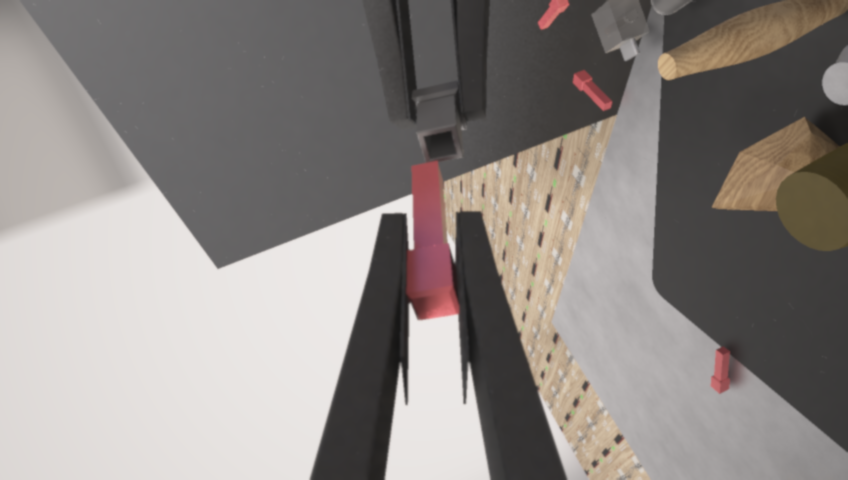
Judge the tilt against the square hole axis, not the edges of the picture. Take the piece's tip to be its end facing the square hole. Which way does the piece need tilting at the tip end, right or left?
Right
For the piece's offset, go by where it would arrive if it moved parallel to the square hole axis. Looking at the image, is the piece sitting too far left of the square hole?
Yes
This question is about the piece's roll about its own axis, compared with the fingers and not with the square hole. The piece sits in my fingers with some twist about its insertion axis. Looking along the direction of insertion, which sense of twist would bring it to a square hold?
Clockwise
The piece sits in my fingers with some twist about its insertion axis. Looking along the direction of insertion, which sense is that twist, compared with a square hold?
Counterclockwise
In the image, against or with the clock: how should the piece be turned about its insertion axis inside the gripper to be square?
with the clock
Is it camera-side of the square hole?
No.
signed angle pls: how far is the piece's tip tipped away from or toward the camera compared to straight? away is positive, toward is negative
-4°
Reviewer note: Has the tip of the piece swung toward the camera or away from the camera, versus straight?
The tip has swung 4° toward the camera.
